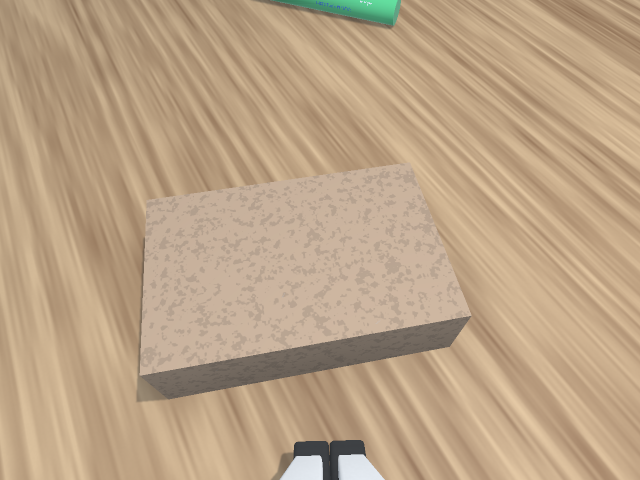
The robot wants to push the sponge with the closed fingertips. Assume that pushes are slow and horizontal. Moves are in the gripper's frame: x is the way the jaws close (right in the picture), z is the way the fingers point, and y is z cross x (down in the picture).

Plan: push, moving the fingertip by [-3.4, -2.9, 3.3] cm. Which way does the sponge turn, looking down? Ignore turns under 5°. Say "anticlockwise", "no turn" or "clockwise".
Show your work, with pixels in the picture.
The push goes from [329, 467] to [225, 325].
In the picture, it goes mostly up.
The center of mass is at [297, 272]. Projected to the push's height, it's at [297, 279].
The push's line passes left of the center of mass.
Pushing up, left of the center of mass, turns it clockwise.
Answer: clockwise
